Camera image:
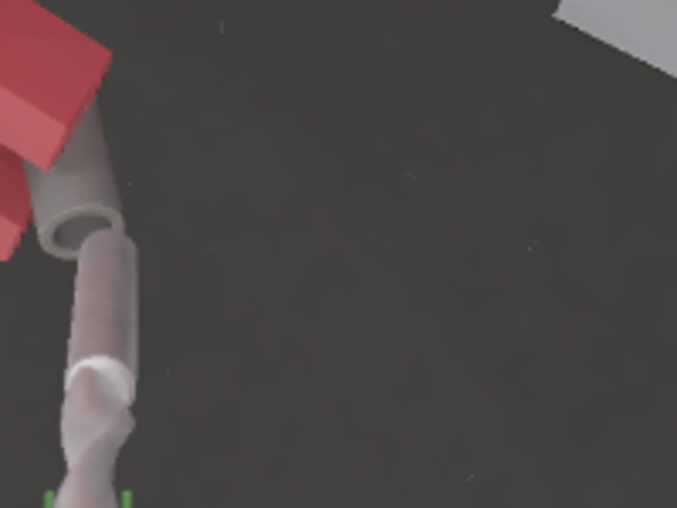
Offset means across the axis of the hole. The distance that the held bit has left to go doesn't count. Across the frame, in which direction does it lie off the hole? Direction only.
right

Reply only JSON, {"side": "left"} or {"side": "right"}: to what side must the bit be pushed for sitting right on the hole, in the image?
{"side": "left"}

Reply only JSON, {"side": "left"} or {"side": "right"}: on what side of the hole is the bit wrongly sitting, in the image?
{"side": "right"}

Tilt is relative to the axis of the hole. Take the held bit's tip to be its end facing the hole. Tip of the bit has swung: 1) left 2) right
2

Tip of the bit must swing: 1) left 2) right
1

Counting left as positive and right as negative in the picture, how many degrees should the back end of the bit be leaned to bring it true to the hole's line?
-7°

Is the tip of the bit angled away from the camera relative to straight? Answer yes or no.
yes

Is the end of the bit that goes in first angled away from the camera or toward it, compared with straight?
away
